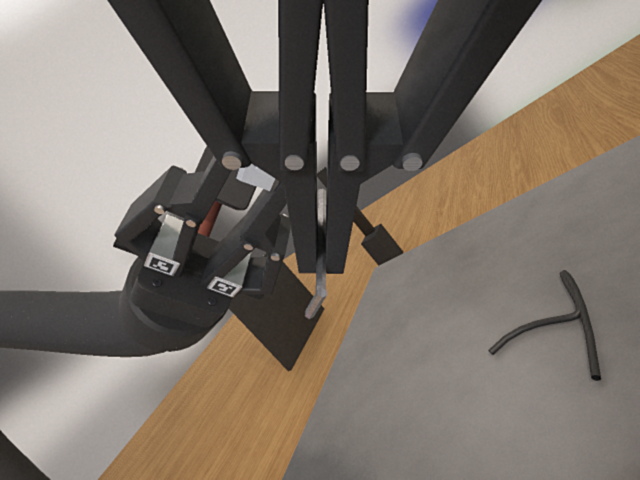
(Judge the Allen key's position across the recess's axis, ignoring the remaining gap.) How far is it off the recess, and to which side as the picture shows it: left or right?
27.9 mm to the right
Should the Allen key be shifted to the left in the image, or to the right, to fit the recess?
It should be shifted to the left.
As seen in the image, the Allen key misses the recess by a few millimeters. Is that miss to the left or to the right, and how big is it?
To the right, 27.9 mm
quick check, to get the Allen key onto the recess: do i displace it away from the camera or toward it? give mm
toward the camera, 4.6 mm
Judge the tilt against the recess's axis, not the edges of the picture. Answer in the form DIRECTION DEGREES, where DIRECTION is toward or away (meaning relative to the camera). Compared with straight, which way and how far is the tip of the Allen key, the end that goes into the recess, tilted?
away 4.4
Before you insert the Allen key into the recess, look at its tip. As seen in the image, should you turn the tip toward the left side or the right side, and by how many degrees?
The right side, 6.9 degrees
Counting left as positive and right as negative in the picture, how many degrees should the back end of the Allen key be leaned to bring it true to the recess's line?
6.9°
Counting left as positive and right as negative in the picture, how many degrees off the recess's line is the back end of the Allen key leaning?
-6.9°
